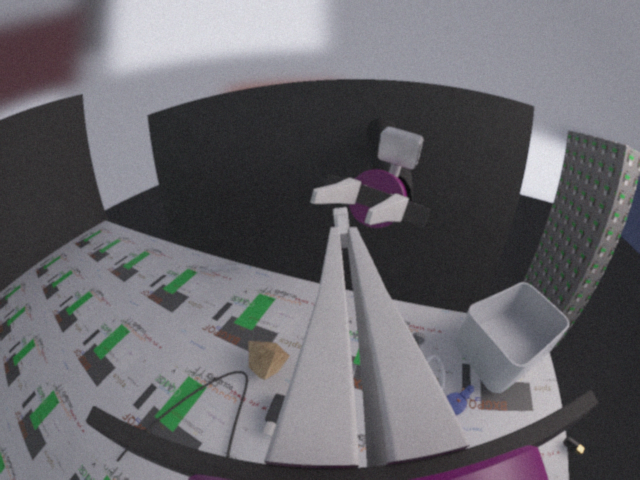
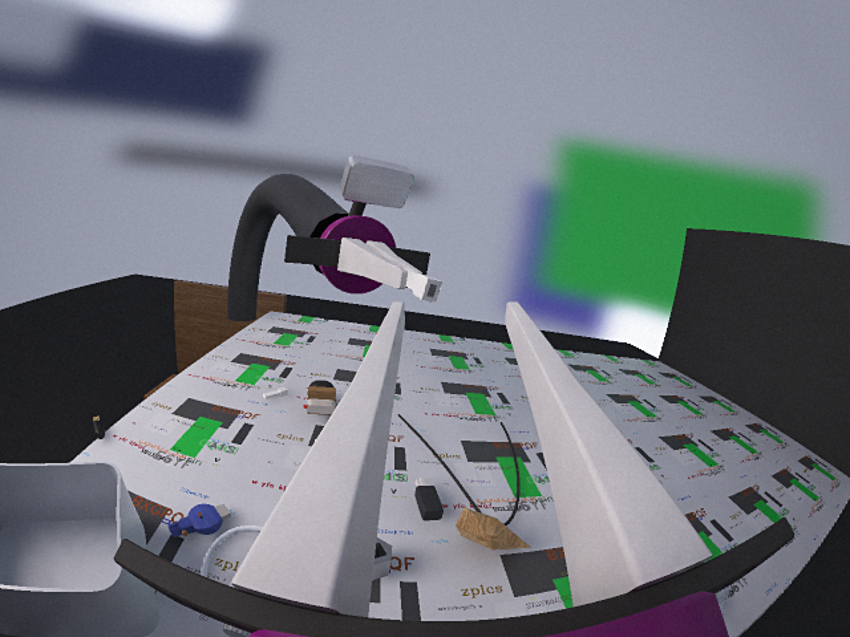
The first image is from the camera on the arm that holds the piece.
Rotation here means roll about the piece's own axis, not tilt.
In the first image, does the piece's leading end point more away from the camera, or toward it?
Away

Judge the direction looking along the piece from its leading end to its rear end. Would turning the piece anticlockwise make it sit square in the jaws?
Yes

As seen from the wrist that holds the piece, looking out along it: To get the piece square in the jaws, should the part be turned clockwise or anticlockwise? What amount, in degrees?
Clockwise, 7°
